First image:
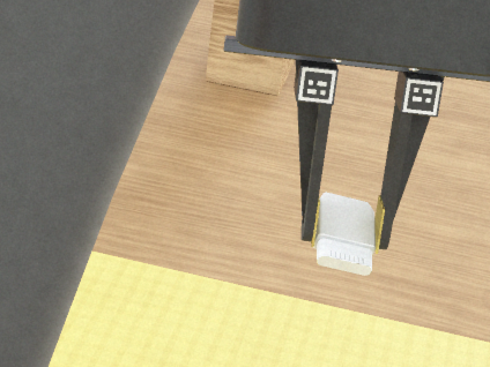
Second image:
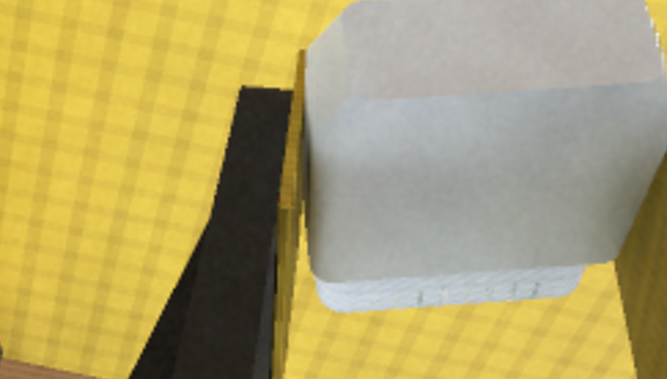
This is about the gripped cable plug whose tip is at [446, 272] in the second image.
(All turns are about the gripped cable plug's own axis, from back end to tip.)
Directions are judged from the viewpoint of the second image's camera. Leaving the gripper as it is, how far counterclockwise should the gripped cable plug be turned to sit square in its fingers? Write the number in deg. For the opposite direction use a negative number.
-10
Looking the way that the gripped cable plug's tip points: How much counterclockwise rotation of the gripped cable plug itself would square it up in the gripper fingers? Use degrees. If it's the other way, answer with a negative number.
-10
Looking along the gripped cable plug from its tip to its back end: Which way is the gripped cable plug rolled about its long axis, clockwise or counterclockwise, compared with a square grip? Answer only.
clockwise
